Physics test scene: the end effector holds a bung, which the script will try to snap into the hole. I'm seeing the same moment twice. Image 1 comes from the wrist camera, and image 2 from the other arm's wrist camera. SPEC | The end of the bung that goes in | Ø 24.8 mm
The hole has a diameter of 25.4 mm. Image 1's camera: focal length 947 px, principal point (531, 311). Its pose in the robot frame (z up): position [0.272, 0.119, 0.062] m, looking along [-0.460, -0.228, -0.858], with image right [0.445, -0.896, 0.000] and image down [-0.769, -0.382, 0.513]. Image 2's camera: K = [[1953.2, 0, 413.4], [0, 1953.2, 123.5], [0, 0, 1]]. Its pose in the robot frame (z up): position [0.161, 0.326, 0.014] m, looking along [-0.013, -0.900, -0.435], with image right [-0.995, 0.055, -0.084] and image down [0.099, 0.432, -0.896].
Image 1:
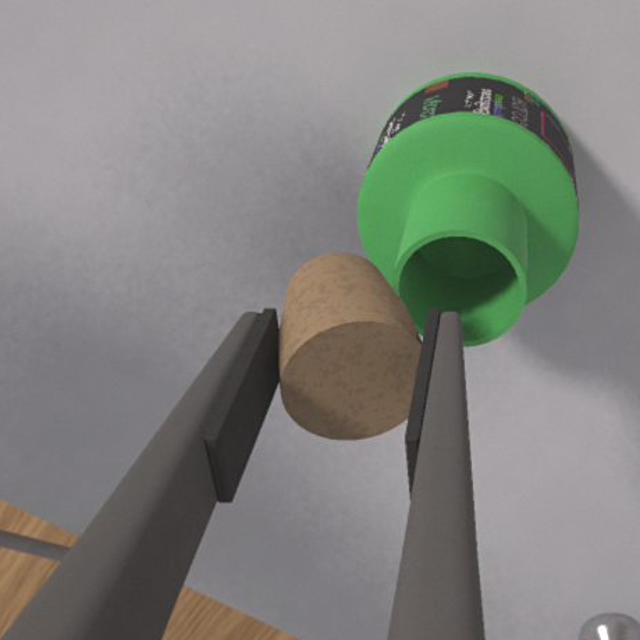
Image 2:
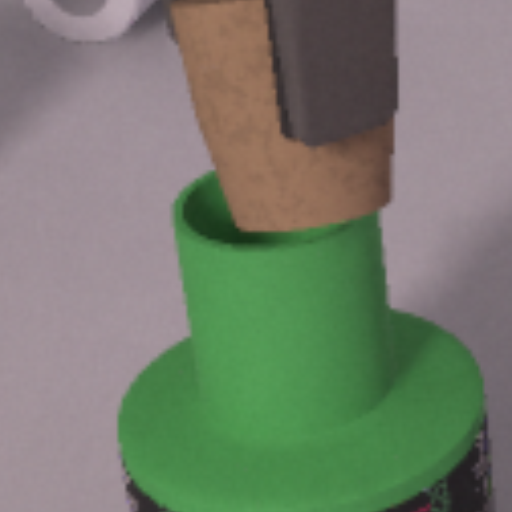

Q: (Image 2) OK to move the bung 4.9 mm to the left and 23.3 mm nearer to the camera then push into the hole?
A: Not yet. That move goes the wrong way. Tilt the bung's tail end 2 degrees to the right and 17 degrees nearer to the camera, pivoting on its leading end. Move the bung 4.9 mm to the left and 23.3 mm further from the camera. Then guide it straight in.
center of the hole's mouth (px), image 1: (459, 290)
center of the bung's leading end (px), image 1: (337, 295)
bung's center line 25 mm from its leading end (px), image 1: (354, 371)
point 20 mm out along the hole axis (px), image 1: (452, 342)
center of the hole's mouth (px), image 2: (274, 200)
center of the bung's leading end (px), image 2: (314, 211)
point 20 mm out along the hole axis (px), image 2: (257, 67)
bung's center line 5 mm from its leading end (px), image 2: (307, 172)
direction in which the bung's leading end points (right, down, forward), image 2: [0.16, 0.98, 0.16]
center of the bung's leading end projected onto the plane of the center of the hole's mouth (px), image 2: (322, 279)
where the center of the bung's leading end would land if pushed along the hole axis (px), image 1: (345, 271)
